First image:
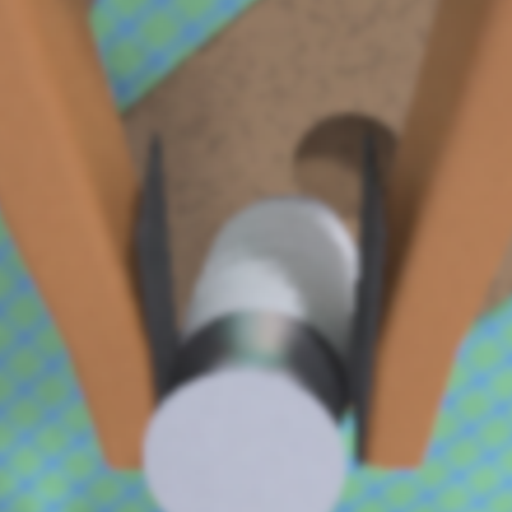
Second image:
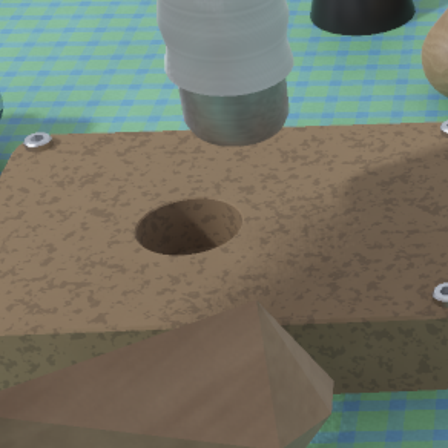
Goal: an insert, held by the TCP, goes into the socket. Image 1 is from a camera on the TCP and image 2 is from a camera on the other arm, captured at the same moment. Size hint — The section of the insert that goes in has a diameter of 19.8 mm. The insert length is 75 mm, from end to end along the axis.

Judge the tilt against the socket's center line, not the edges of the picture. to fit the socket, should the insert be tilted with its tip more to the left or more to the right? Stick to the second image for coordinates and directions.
right

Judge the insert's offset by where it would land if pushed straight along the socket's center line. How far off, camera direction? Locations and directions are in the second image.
4.5 mm too close to the camera.

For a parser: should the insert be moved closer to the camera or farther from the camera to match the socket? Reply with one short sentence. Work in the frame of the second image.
It should be moved farther from the camera.

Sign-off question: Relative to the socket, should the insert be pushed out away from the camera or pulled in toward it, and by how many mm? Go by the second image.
Out away from the camera, 4.5 mm

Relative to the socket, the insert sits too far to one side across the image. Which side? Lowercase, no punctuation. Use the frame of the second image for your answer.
right

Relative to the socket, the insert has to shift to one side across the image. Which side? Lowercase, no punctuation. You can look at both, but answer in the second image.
left

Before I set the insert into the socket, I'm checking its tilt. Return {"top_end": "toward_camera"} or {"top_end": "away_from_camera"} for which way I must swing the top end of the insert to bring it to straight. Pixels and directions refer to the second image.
{"top_end": "away_from_camera"}

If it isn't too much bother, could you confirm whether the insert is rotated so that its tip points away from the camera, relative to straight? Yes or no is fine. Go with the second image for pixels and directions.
Yes
